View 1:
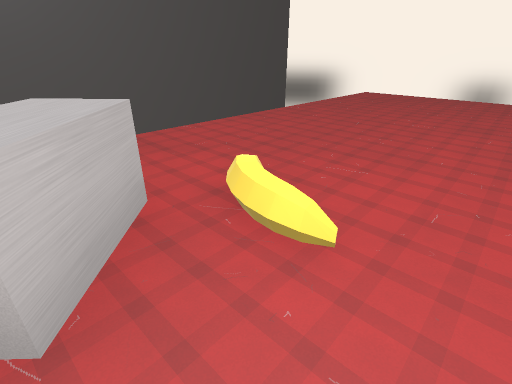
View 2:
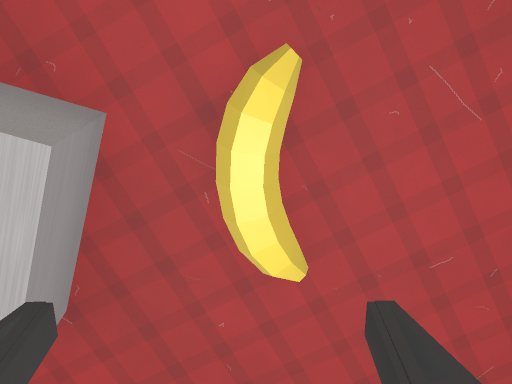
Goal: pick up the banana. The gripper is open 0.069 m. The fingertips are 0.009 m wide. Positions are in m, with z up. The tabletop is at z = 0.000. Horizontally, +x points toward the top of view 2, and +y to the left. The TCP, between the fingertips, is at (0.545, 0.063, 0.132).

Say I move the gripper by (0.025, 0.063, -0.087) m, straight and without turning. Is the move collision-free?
No.
